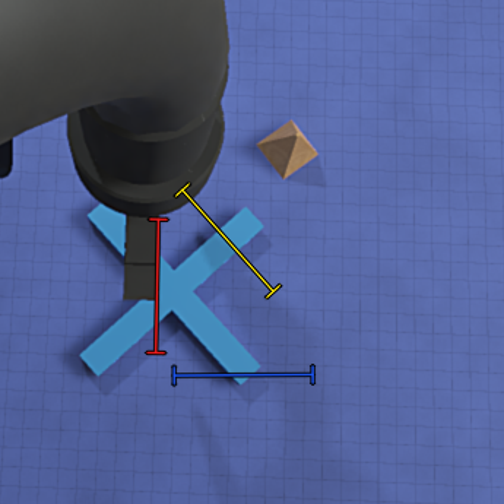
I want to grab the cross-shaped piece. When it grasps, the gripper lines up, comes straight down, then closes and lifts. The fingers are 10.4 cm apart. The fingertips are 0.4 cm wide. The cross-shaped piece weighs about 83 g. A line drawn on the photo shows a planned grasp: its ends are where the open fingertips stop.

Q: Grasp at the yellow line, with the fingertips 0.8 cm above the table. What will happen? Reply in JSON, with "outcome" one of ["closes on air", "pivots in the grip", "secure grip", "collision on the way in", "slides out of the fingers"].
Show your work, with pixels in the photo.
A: Open fingertips: (182, 190) and (273, 291)
Way in: clear.
The fingers overlap it by 0.6 cm from their tips.
Width at the pads: 2.0 cm
Once gripped, the pads press on it head-on.
Weight: about 83 g
Center of mass: (172, 290), 5.7 cm horizontally from the middle of where it's gripped
The pads can hold that.
Answer: {"outcome": "secure grip"}
